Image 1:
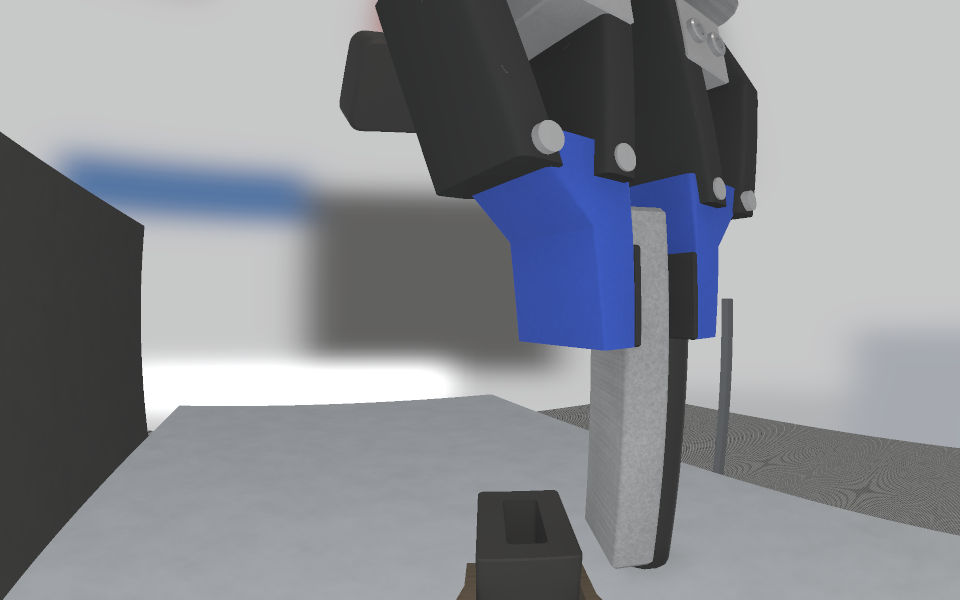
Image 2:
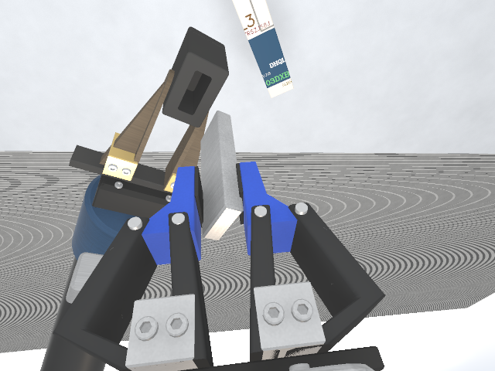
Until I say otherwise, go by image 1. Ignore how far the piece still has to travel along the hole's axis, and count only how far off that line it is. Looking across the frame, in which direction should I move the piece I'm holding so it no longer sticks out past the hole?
To the left.
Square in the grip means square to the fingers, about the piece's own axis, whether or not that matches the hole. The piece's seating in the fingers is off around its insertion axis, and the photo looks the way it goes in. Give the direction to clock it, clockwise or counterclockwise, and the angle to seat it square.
counterclockwise, 29°
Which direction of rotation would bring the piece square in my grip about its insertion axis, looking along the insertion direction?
Counterclockwise
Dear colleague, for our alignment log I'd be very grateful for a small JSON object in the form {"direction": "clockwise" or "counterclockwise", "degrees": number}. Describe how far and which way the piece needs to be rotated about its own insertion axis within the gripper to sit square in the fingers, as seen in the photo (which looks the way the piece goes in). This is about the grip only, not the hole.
{"direction": "counterclockwise", "degrees": 29}
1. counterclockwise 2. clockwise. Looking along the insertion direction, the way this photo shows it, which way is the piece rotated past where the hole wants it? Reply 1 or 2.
1
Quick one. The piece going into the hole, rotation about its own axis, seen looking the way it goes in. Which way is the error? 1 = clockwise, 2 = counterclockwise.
2
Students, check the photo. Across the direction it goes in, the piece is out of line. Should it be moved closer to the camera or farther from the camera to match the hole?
Farther
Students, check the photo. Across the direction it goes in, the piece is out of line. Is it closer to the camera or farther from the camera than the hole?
Closer
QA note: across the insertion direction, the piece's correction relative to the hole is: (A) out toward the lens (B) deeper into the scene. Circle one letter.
B
